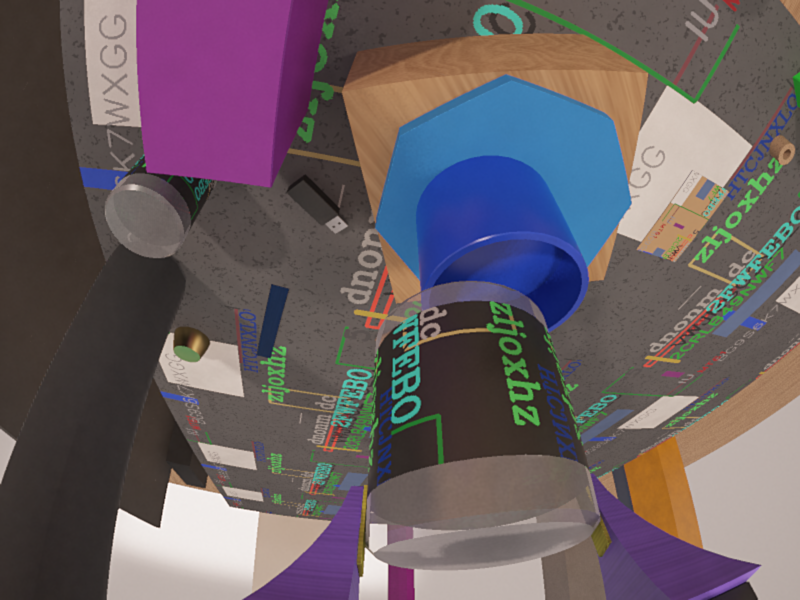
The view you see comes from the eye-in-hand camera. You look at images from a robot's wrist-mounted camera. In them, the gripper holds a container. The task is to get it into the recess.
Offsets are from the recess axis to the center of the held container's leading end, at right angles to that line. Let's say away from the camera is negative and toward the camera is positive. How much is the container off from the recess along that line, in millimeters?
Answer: +9.0 mm

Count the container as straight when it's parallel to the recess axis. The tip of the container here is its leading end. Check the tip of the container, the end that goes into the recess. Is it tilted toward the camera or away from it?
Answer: Away from it

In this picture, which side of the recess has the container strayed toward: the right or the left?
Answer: It has strayed toward the left.

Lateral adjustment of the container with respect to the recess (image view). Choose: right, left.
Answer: Right
